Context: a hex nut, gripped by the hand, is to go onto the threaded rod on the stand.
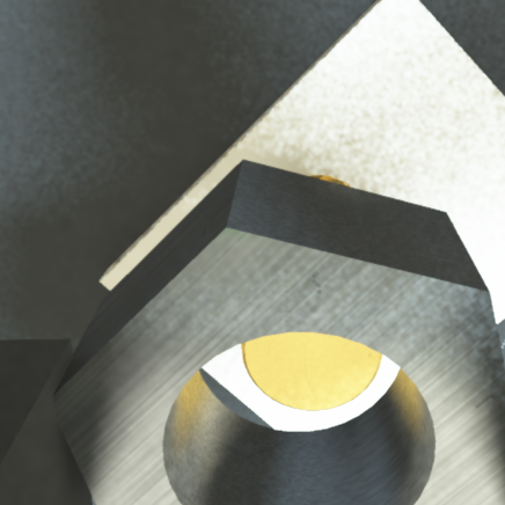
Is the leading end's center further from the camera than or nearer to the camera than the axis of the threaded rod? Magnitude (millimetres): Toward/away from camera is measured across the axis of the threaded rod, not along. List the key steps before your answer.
Leading end at (299, 341), threaded rod at (312, 353)
Gap along the axis ≈ 32.1 mm
Pushed straight on, it lands at (307, 238)
Its miss has a component of 113.6 px nearer to the camera
Scale that way ≈ 5.75 px/mm
Offset = 113.6 / 5.75 = 19.8 mm
=> 19.8 mm nearer
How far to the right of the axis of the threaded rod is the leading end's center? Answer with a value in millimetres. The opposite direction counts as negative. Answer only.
-1.8
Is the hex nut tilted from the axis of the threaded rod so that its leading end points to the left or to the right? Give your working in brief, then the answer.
Leading end at (299, 341)
20 mm back along its center line: (300, 450)
If it were straight, that would be at (290, 450)
The difference has a component of 9.5 px to the right
At about 11.17 px/mm, that's 9.5 / 11.17 = 0.9 mm
Its rear end leans asin(0.9 / 20) = 3° that way, so its leading end points to the left
=> left
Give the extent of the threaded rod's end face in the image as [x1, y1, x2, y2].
[245, 292, 378, 409]
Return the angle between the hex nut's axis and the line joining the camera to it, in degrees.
29
